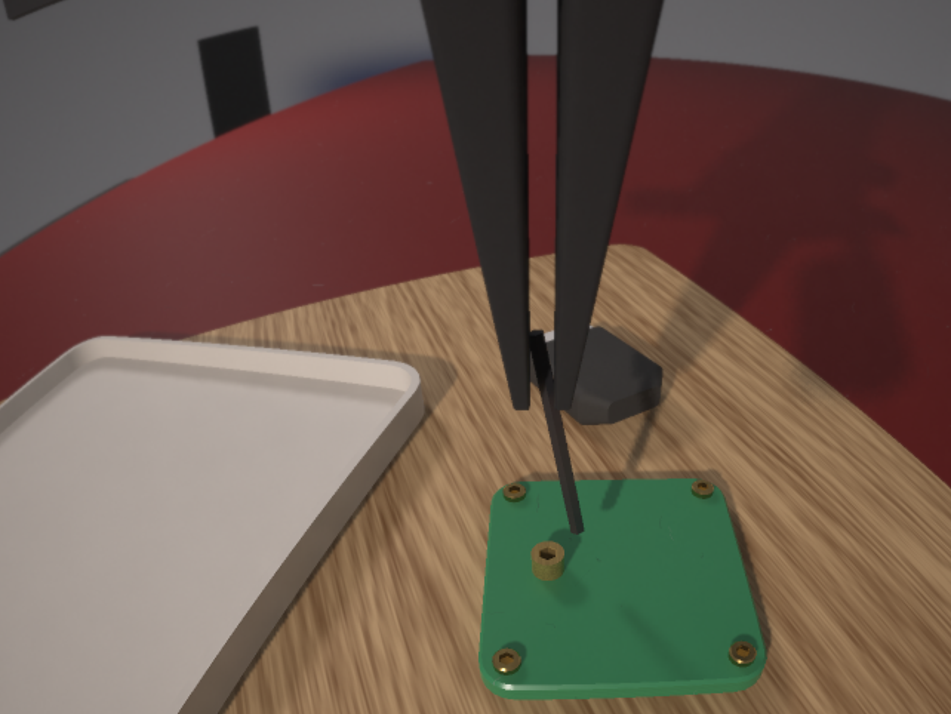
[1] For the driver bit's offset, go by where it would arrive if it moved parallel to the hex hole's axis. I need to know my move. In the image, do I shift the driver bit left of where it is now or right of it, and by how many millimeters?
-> Left of it, 6.1 mm
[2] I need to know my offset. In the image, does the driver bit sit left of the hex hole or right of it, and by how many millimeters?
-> Right of it, 6.1 mm
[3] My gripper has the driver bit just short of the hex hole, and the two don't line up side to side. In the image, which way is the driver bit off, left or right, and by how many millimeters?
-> Right, 6.1 mm
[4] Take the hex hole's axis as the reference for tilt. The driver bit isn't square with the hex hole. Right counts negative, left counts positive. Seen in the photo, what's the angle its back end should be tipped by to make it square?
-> -9°
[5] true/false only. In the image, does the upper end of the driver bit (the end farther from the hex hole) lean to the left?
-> true
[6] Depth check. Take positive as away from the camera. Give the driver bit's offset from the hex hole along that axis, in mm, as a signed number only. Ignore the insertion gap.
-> +2.0
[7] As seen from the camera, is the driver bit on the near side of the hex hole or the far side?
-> far
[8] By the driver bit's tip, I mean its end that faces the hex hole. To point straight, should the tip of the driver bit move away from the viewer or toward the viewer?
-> away
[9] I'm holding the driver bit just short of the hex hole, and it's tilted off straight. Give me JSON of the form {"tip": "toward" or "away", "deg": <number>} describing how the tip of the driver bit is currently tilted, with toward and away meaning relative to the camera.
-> {"tip": "toward", "deg": 3}
